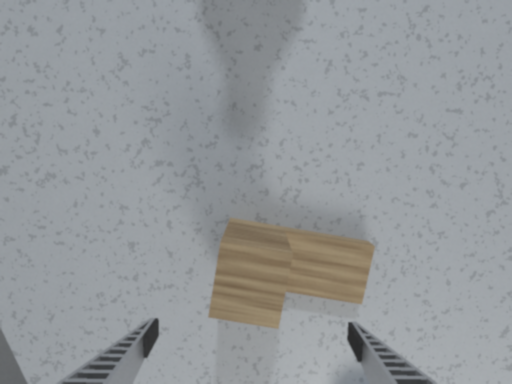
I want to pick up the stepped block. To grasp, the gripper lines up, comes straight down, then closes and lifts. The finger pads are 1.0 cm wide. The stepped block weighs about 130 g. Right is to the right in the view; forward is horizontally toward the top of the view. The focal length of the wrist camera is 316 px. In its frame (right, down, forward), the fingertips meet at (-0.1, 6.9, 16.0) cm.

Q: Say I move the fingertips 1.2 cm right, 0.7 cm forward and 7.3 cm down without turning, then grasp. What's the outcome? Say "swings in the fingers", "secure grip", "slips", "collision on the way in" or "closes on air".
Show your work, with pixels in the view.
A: Open fingertips: (205, 263) and (335, 265)
Their height above the table: 3.6 cm
Way in: clear.
The fingers overlap it by 3.6 cm from their tips.
Width at the pads: 4.6 cm
Once gripped, the pads press on it about 5° from head-on.
Weight: about 130 g
Center of mass: (270, 265), 1.5 cm horizontally from the middle of where it's gripped
The pads can hold that.
Answer: secure grip
